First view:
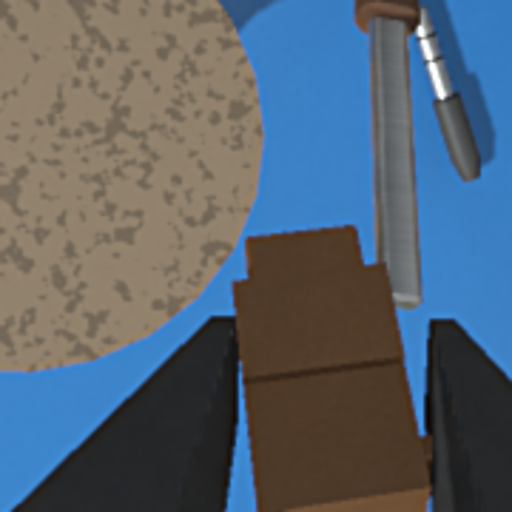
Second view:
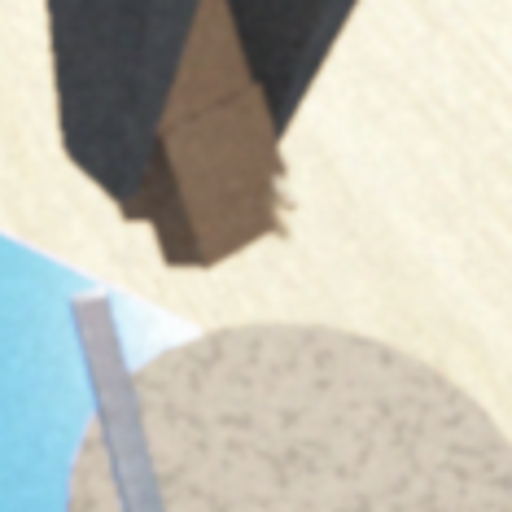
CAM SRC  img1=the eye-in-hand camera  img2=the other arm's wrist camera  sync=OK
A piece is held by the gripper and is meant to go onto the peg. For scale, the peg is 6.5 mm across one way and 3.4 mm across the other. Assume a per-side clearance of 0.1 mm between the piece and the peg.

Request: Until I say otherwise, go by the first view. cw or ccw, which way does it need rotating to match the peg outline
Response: cw
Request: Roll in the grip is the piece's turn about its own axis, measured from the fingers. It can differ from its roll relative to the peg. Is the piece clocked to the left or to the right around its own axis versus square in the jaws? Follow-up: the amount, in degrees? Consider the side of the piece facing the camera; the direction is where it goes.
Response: 0°
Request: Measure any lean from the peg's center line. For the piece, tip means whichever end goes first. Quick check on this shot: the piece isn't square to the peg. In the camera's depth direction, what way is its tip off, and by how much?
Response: Away from the camera, 3°
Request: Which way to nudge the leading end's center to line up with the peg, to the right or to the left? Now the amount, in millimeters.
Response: right, 12 mm
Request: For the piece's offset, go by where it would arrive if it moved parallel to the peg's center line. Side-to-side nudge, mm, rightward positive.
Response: 12 mm
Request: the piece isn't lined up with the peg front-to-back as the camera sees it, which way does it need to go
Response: back, away from the camera
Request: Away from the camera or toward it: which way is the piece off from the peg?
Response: toward
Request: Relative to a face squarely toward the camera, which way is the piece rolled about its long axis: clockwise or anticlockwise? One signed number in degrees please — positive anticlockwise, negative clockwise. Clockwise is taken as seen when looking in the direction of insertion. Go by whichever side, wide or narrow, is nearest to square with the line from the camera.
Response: -4
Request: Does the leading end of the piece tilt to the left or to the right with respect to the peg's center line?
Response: left
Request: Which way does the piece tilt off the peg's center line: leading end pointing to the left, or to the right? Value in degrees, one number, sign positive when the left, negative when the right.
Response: +8
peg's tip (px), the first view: x=400, y=304
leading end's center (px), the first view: x=301, y=254
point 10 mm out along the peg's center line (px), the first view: x=402, y=371
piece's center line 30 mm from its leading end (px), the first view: x=337, y=480
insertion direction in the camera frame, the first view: [-0.06, -0.82, 0.57]
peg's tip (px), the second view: x=87, y=292
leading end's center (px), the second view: x=220, y=249
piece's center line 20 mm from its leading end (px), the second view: x=175, y=116
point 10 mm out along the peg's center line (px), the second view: x=69, y=226
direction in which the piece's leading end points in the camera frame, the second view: [0.36, 0.88, 0.31]
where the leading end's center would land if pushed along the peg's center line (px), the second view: x=224, y=264
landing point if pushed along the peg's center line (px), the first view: x=301, y=239
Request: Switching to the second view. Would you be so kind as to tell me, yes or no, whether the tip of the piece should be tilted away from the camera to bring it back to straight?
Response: No
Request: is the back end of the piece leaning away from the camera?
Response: no
